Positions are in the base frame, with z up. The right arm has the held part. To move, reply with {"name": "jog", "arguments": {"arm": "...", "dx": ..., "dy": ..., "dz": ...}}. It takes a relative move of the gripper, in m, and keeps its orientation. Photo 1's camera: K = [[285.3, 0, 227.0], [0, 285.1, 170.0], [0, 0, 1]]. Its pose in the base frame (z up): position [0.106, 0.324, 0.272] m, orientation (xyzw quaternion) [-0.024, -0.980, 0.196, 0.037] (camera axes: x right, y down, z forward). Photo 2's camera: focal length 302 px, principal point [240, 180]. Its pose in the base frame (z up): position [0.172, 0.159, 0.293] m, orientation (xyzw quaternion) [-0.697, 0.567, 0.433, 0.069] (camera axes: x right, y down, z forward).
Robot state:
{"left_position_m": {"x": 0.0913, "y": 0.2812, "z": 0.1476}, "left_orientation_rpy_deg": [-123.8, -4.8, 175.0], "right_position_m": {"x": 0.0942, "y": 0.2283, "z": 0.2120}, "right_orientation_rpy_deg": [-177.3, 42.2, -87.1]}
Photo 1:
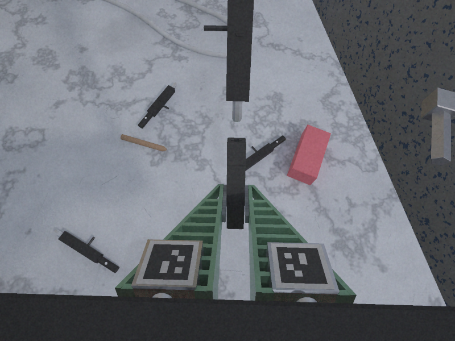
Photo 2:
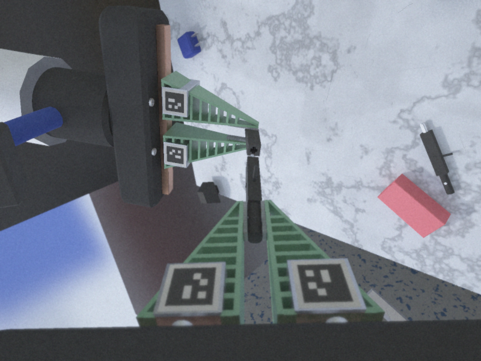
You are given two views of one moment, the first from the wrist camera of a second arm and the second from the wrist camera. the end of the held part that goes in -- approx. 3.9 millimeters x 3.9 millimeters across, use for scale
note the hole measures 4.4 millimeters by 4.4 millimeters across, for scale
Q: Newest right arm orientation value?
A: [-177.3, 42.2, -87.1]
